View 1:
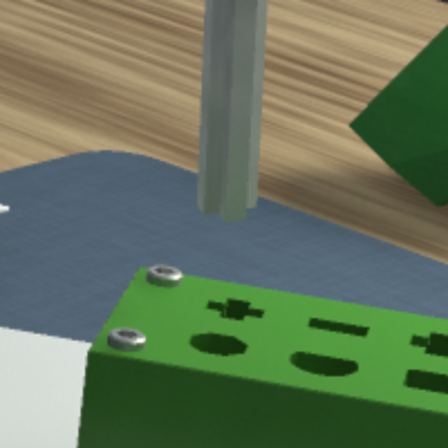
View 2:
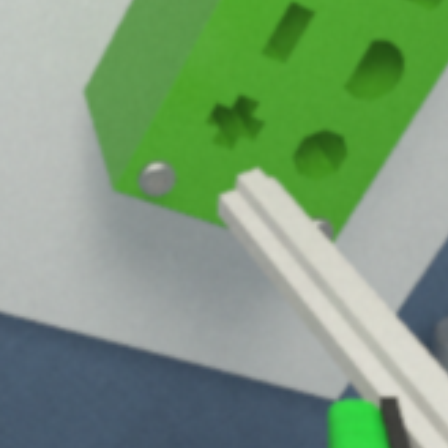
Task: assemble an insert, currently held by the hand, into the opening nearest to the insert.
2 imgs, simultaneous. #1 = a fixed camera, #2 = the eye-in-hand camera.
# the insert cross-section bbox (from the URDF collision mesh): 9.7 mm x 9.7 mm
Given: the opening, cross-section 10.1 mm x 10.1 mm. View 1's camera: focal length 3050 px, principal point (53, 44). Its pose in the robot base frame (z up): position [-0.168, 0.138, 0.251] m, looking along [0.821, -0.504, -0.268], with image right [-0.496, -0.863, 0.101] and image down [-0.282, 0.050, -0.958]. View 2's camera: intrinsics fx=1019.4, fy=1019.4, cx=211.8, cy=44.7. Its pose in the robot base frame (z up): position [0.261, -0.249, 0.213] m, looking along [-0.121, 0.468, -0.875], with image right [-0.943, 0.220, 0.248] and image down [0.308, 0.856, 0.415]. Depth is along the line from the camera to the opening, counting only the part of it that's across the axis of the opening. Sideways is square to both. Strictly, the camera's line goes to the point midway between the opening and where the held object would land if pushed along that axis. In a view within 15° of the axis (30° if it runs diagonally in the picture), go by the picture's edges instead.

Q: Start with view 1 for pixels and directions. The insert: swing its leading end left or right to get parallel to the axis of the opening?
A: left

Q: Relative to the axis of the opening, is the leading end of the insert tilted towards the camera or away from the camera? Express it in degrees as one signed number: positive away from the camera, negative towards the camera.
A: 19

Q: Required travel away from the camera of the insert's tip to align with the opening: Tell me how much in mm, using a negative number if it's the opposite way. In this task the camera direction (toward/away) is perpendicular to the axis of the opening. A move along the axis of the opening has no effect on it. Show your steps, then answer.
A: View 1: leading end at (226, 205), opening at (235, 309)
View 2: leading end at (245, 195), opening at (235, 122)
Let g be the gap along the axis, d the offset away from view 1's camera, and s the offset to the right in view 1
s ≈ -3.7 mm
In view 1 it looks 17.7 mm out along the axis: 0.94 g + 0.34 d = 17.7
In view 2 it looks 10.7 mm out along the axis: 0.55 g - 0.62 d - 0.56 s = 10.7
Solving: g = 18.1 mm, d = 2.1 mm
=> -2.1

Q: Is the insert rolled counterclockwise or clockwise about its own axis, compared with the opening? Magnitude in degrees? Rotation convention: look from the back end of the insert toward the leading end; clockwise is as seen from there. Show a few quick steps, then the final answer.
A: Across its leading end, its midline runs from (200, 209) to (253, 200)
Matched to the opening, that would run from (199, 201) to (254, 209)
So it's rolled about 29° counterclockwise
=> counterclockwise, 29°

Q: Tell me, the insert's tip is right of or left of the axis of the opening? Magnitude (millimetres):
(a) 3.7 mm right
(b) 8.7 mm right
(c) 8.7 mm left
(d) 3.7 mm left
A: d

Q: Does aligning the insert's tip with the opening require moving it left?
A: no
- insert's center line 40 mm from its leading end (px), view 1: (235, 12)
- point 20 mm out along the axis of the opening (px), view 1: (248, 201)
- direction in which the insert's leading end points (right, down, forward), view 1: [-0.01, 0.83, 0.56]
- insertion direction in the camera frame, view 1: [-0.10, 0.96, 0.27]
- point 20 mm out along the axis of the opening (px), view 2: (270, 184)
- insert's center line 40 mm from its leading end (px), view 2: (407, 389)
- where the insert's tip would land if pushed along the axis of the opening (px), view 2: (216, 138)
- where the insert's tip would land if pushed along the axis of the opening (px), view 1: (214, 302)
